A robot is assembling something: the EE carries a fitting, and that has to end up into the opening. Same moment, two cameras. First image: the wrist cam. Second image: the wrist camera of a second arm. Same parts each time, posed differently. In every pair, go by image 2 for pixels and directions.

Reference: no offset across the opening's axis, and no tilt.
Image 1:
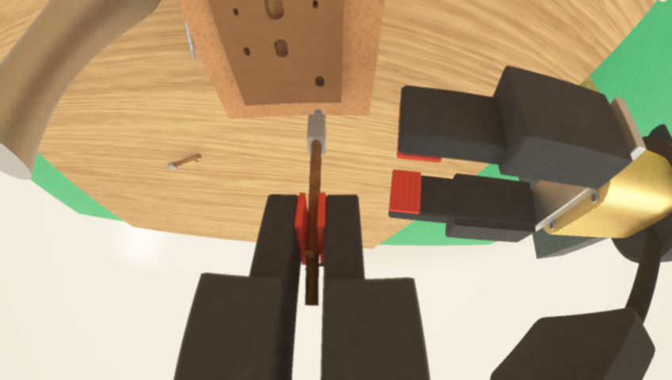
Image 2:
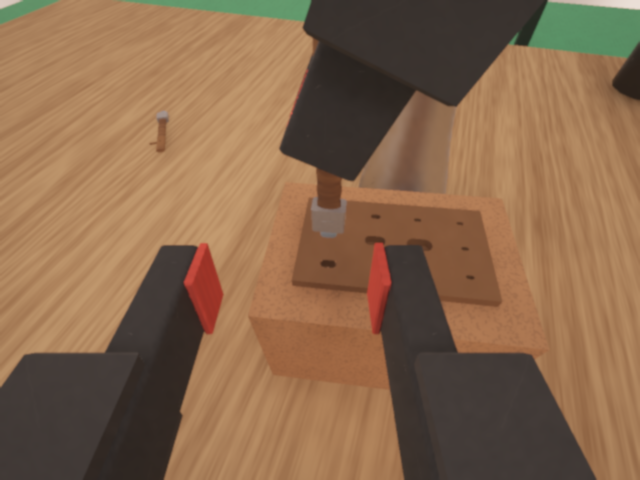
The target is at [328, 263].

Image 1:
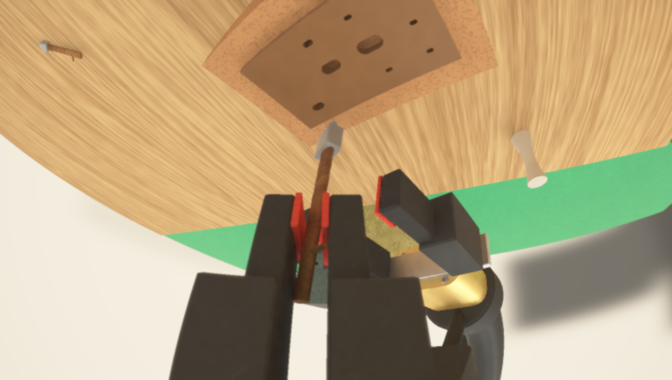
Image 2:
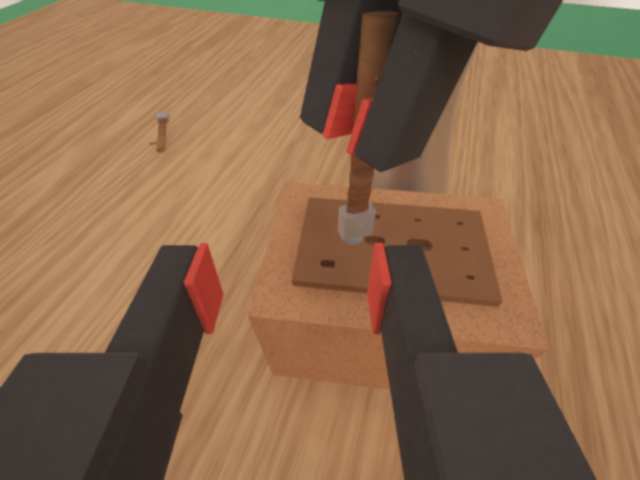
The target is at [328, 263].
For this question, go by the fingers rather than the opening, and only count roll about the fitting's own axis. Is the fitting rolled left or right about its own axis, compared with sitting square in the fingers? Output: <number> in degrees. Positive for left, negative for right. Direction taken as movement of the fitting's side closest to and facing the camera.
28
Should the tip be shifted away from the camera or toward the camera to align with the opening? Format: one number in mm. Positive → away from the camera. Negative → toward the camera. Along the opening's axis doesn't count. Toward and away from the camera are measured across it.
1.1
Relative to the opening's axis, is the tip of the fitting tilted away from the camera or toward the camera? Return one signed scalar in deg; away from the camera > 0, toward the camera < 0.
-6
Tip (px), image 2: [353, 241]
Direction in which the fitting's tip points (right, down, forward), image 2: [-0.01, 0.70, 0.72]

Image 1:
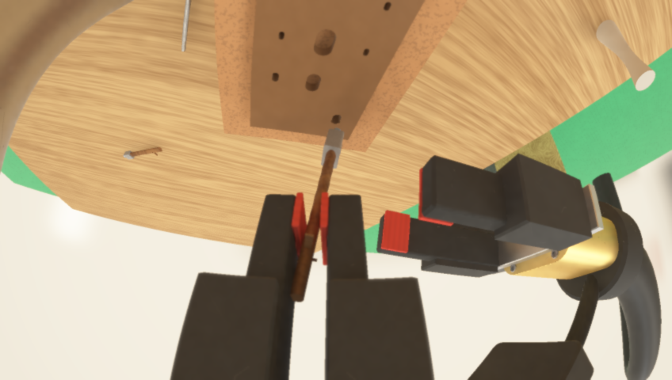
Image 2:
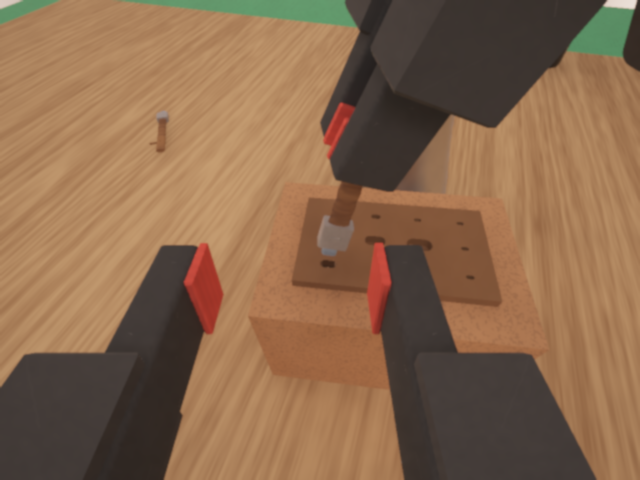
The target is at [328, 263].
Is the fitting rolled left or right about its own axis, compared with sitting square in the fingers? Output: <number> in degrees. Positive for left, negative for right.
8
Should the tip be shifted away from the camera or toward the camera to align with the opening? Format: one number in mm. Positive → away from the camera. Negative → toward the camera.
0.1
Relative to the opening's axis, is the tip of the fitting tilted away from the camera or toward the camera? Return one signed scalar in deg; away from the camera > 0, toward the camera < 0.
-12
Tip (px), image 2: [328, 252]
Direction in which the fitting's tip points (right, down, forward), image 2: [-0.23, 0.74, 0.63]

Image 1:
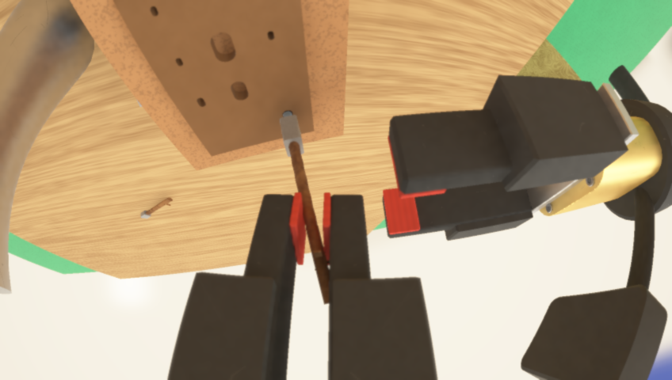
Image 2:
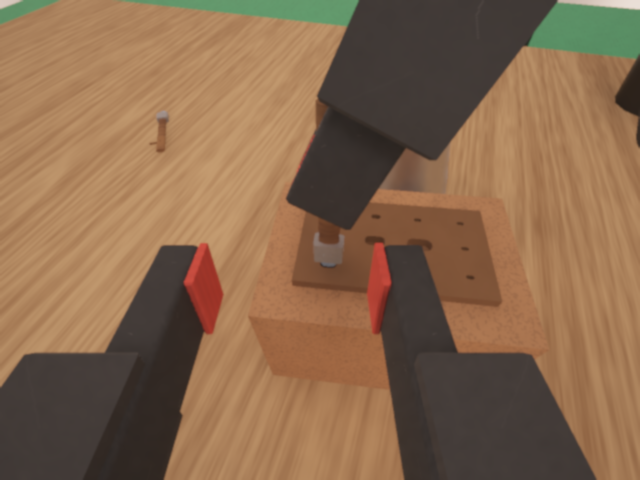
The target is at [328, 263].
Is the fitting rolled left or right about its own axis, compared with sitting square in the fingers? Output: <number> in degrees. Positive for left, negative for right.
0
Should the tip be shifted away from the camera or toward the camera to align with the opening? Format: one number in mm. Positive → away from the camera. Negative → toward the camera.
-0.1
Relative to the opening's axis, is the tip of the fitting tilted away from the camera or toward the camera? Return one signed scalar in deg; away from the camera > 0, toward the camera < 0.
0
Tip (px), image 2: [328, 263]
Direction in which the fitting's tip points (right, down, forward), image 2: [0.01, 0.62, 0.78]

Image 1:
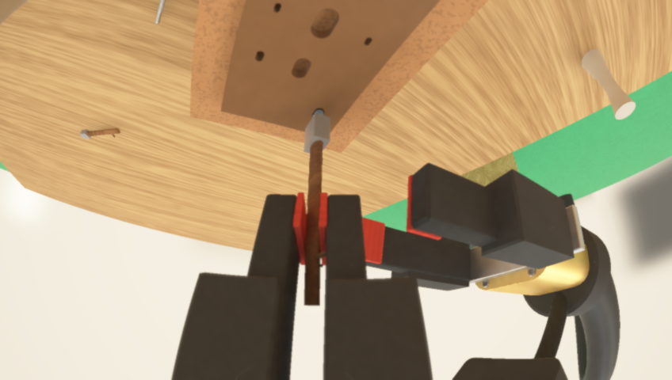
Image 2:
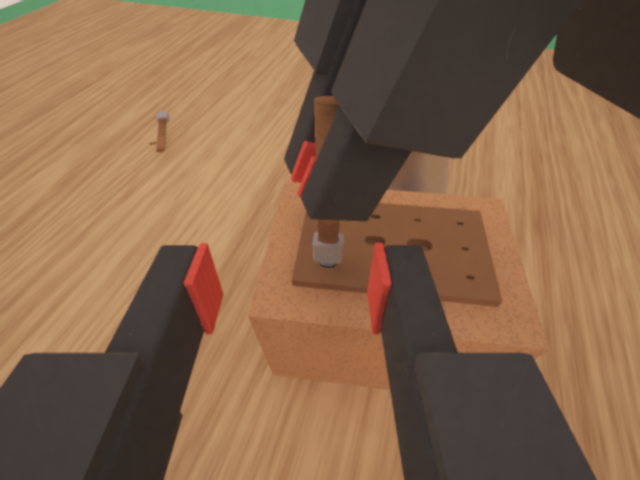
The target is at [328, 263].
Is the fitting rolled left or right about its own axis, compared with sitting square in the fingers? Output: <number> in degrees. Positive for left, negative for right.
26
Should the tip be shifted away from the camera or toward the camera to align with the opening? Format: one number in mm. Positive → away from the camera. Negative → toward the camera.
-0.1
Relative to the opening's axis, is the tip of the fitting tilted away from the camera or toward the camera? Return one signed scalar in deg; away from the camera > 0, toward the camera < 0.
0
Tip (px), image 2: [327, 262]
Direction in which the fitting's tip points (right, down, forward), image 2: [0.01, 0.62, 0.78]
